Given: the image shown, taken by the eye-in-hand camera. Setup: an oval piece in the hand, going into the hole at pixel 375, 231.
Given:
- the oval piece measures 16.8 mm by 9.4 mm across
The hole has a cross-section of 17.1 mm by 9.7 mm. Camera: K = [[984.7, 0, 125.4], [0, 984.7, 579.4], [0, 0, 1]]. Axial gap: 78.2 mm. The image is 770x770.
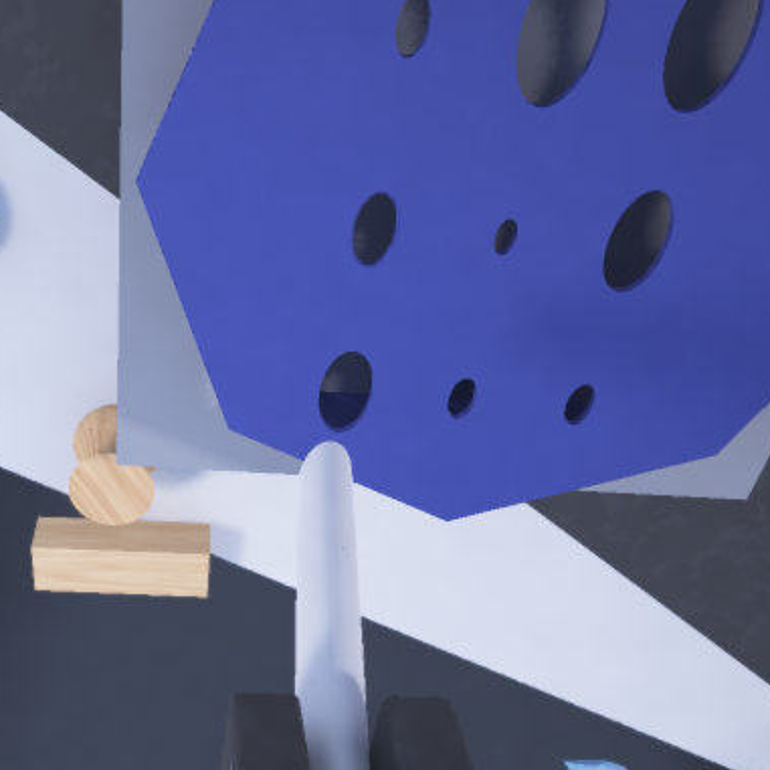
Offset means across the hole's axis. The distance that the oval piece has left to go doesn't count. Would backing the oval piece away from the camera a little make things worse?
Yes

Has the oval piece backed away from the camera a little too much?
Yes

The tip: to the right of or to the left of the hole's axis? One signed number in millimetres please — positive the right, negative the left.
-20.4

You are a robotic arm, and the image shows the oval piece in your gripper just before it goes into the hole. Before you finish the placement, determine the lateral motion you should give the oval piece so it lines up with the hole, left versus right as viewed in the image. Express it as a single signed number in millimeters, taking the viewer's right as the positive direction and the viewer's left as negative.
+20.4 mm

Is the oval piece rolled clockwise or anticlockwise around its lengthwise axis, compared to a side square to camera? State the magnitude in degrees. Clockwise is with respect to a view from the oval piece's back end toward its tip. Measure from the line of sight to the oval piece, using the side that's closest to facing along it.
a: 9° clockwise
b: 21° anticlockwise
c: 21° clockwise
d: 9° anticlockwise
a

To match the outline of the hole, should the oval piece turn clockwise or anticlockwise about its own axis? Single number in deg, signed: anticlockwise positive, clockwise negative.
0

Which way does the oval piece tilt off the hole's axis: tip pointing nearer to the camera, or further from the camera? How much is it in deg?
further, 1°

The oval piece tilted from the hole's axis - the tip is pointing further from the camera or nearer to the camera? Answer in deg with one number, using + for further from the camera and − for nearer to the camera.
1

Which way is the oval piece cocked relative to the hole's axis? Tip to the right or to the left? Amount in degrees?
right, 4°

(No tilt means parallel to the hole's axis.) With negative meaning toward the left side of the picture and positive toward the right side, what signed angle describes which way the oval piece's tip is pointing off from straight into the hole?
+4°
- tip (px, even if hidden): (324, 478)
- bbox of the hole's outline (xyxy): [353, 194, 397, 266]
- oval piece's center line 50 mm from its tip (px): (329, 672)
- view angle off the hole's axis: 23°
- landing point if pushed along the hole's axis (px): (298, 296)
